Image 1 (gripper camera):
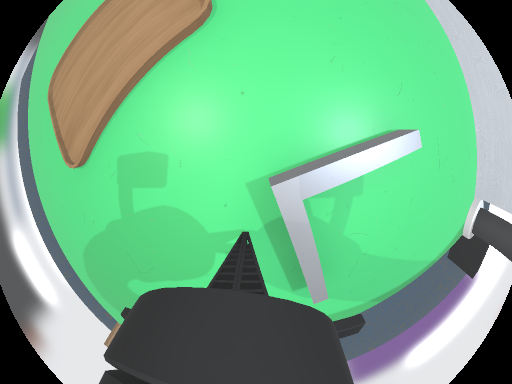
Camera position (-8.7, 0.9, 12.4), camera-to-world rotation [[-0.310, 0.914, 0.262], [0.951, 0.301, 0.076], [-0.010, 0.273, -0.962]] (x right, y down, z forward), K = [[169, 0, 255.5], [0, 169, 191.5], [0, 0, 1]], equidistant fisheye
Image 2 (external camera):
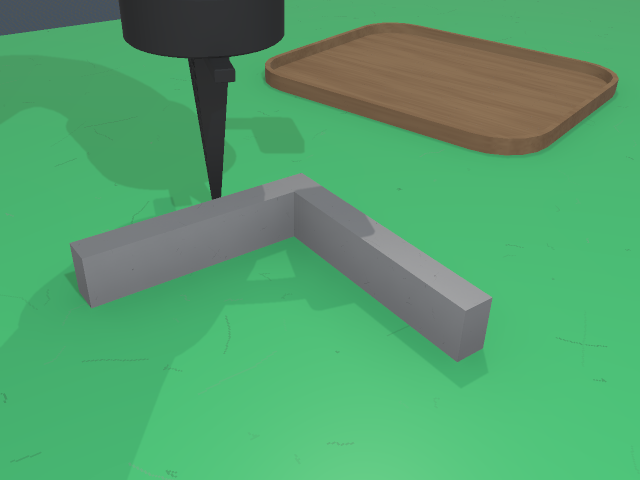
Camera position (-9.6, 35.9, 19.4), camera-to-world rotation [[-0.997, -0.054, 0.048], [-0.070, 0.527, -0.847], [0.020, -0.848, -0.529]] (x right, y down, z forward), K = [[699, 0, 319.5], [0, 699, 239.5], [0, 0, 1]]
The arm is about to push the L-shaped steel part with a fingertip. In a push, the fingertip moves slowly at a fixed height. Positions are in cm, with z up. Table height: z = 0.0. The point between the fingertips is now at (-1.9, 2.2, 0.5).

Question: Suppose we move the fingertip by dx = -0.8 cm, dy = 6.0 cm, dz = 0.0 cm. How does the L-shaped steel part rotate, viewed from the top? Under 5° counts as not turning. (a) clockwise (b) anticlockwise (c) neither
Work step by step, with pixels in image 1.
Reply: The push goes from (245, 233) to (315, 243).
In image 1, it goes mostly right.
The center of mass is at (335, 206). Projected to the push's height, it's at (331, 202).
The push's line passes below the center of mass.
Pushing right, below the center of mass, turns it counterclockwise.
Answer: b
